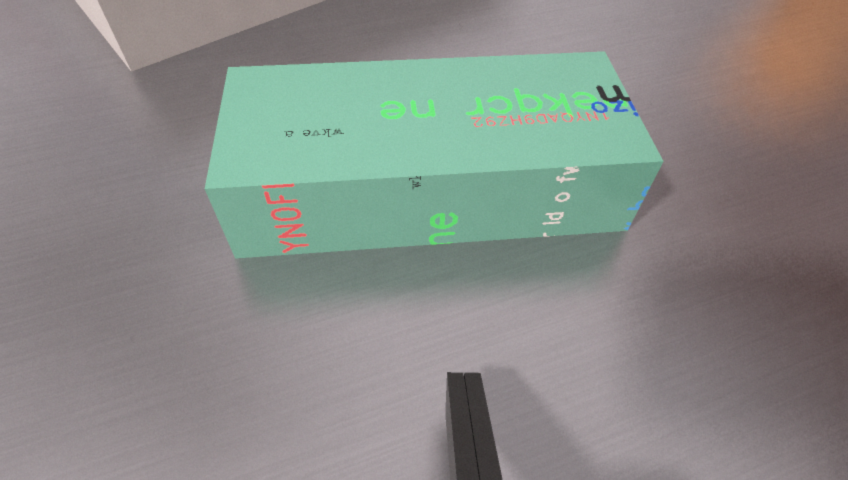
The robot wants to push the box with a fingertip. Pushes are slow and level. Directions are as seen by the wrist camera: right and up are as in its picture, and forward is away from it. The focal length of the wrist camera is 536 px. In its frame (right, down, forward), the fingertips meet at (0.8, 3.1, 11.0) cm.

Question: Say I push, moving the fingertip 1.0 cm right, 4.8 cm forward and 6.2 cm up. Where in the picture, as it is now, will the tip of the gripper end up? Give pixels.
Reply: (485, 134)

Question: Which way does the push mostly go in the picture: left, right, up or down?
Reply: up

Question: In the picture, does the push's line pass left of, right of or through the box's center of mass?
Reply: Right of it

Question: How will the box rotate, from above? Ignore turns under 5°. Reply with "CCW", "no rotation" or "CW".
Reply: CCW

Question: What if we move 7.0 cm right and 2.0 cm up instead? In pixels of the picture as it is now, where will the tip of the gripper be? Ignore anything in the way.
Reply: (803, 292)

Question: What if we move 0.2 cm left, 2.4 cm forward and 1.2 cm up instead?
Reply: (448, 315)
